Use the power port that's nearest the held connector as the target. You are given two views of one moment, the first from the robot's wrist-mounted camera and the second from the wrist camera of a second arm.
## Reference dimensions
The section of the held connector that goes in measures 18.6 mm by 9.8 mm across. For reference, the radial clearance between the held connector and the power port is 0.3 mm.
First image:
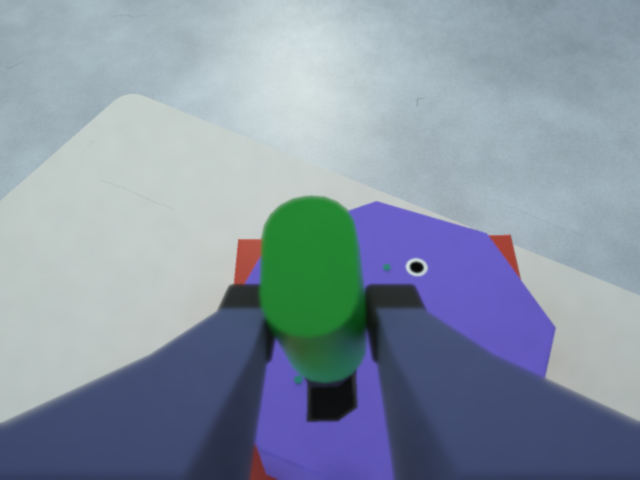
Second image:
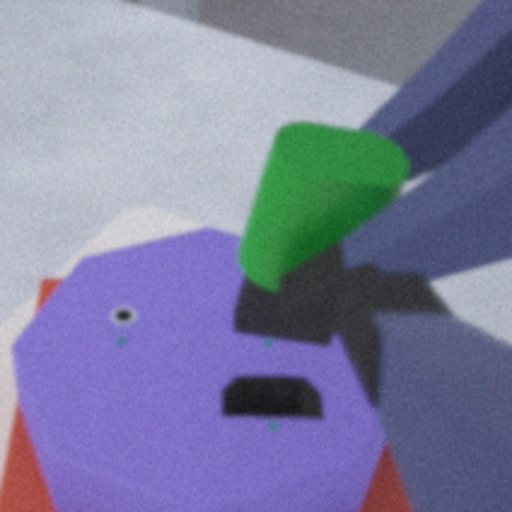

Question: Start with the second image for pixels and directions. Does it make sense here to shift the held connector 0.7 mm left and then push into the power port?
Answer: No. Tilt the held connector's rear end 11° left and 3° away from the camera, pivoting on its tip. Then make that move, and guide it straight in.
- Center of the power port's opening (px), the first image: [331, 379]
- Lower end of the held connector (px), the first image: [332, 342]
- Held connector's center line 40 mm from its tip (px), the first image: [310, 268]
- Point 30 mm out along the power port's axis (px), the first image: [329, 316]
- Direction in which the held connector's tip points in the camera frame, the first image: [0.10, 0.44, 0.89]
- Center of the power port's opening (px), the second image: [271, 396]
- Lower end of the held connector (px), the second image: [280, 321]
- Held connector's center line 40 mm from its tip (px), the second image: [337, 163]
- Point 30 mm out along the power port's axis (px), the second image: [278, 284]
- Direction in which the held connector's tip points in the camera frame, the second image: [-0.16, 0.74, 0.65]
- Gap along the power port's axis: 20.3 mm
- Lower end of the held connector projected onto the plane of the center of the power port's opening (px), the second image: [275, 394]
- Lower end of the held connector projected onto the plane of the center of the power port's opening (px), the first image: [333, 382]
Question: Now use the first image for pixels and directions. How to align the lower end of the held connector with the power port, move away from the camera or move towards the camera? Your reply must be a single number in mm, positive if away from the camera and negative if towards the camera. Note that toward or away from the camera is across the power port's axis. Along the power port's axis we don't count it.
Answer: +0.8
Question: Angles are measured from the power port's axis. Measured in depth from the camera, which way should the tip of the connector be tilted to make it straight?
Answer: Toward the camera
